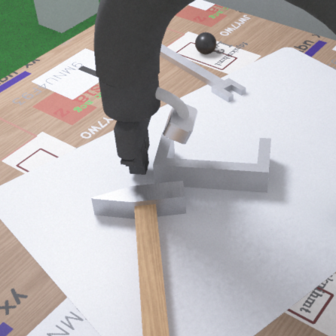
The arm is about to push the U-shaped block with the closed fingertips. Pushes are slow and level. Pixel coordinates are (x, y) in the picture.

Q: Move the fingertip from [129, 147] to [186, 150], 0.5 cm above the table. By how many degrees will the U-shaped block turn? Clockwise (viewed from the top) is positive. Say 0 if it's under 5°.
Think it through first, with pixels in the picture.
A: In the picture, it goes mostly right.
The center of mass is at [212, 167]. Projected to the push's height, it's at [212, 174].
The push's line passes above the center of mass.
Pushing right, above the center of mass, turns it clockwise.
Answer: 9
